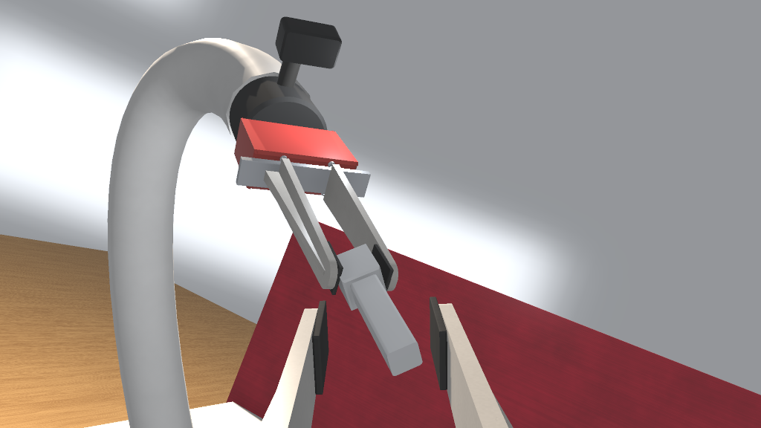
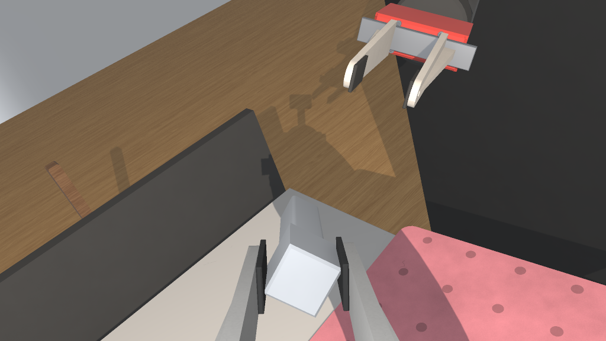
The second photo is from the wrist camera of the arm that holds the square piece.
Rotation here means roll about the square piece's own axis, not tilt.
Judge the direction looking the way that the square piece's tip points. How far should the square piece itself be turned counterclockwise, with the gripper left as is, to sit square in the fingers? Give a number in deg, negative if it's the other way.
+29
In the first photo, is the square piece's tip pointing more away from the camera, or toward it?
toward
